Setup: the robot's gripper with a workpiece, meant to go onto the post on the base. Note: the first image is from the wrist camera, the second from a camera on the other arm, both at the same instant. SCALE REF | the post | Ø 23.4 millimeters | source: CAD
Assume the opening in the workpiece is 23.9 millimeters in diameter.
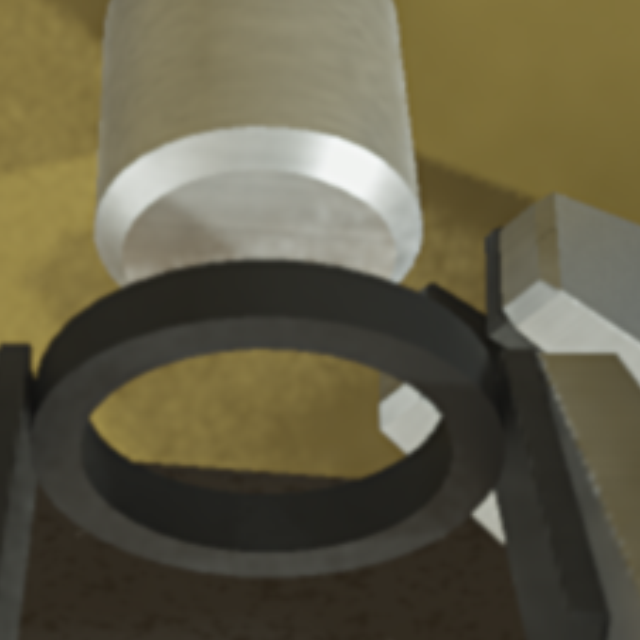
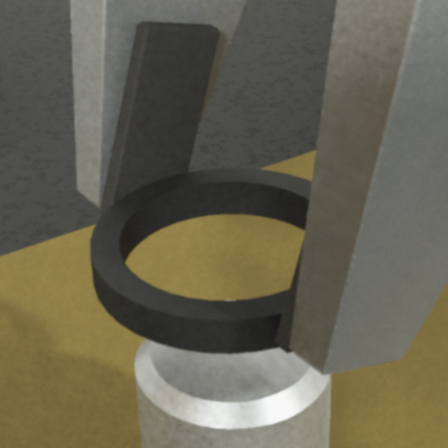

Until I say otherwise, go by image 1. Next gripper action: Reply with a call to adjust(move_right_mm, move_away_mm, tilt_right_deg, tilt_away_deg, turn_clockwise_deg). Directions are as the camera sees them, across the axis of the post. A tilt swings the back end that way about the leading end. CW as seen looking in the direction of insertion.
adjust(0.0, -0.2, 0, 0, 0)
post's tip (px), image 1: (257, 258)
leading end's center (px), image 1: (262, 397)
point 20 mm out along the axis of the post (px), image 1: (266, 513)
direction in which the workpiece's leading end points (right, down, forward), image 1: [0.05, -0.68, 0.74]
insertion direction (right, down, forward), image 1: [0.05, -0.68, 0.73]
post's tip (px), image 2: (231, 348)
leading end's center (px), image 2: (227, 270)
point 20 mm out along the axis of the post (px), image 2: (227, 204)
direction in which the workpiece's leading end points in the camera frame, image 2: [0.09, 0.83, 0.55]
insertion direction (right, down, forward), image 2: [0.09, 0.83, 0.55]
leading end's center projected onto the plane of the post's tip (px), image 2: (229, 348)
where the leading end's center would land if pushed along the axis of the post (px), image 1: (257, 260)
